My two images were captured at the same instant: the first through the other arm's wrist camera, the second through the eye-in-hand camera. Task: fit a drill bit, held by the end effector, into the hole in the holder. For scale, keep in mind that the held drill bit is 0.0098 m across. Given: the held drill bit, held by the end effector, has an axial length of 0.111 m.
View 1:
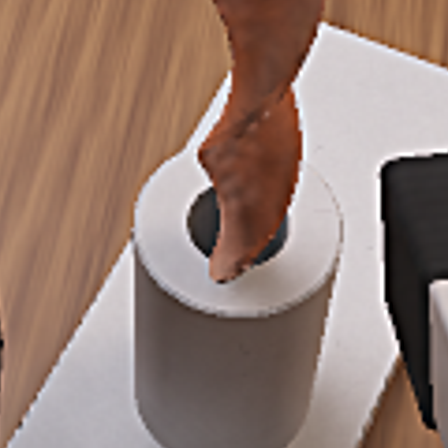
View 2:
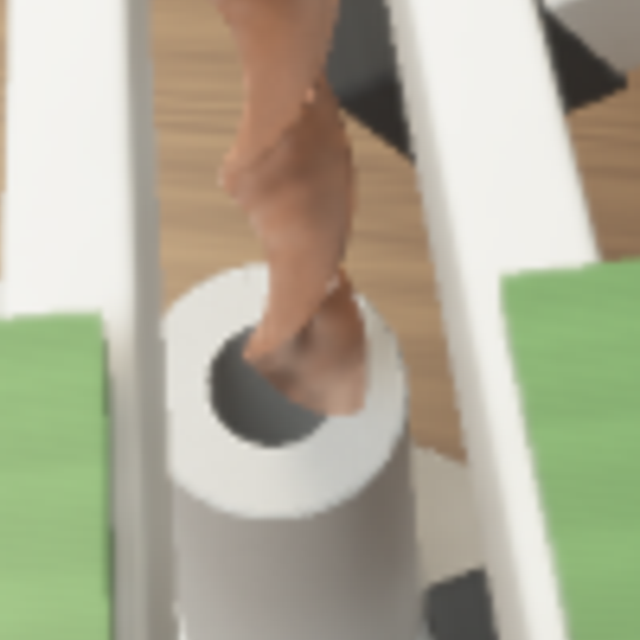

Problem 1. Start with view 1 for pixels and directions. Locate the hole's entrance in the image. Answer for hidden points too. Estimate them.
[238, 223]

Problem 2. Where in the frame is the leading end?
[239, 247]

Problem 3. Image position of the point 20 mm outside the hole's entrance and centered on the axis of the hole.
[249, 107]

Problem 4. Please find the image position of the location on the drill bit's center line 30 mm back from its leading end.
[258, 64]

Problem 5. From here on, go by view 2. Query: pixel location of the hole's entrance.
[272, 383]

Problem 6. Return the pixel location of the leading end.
[309, 380]

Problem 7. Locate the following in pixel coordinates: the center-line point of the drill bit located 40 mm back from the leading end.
[276, 84]

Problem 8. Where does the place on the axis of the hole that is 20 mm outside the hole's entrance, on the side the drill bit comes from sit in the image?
[254, 246]

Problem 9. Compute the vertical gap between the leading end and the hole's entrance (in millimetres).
0.1 mm

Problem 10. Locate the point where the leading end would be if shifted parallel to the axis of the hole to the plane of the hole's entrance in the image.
[309, 381]

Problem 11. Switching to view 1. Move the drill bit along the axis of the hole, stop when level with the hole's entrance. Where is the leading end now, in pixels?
[239, 247]
